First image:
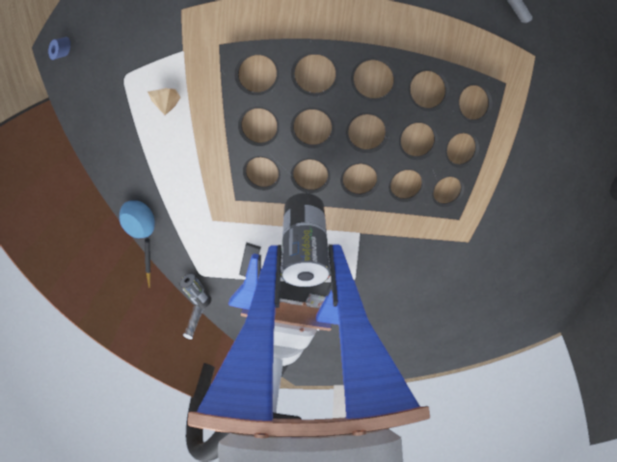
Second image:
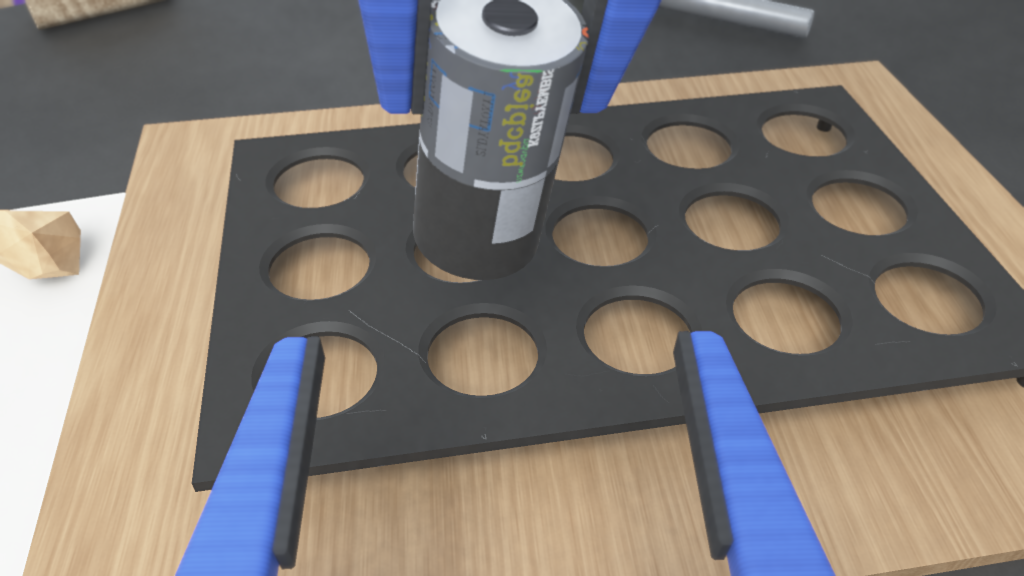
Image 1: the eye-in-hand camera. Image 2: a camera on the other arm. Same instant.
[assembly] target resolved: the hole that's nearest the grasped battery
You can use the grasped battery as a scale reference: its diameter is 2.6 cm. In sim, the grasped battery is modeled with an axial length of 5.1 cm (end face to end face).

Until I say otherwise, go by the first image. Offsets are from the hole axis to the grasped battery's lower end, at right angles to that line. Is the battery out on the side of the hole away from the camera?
Yes

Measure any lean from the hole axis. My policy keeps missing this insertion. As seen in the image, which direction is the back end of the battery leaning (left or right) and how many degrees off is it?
Right, 8 degrees

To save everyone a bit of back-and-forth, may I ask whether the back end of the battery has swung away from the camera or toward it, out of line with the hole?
Away

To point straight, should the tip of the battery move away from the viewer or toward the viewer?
away
